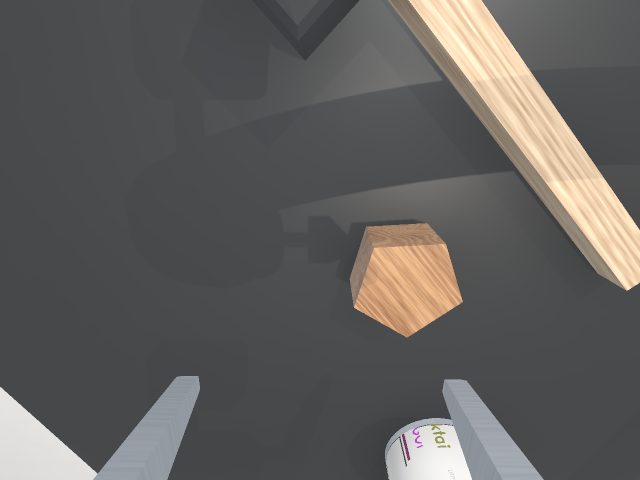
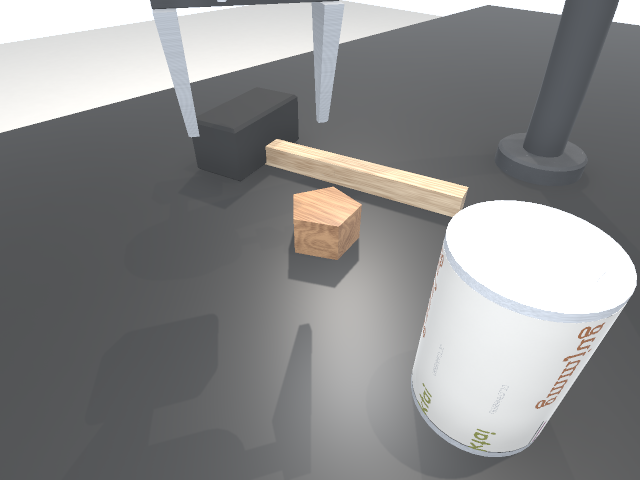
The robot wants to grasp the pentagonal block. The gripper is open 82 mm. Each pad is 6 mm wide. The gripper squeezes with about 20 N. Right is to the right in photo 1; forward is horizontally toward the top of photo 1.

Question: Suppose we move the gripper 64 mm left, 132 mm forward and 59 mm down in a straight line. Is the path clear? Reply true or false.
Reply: false
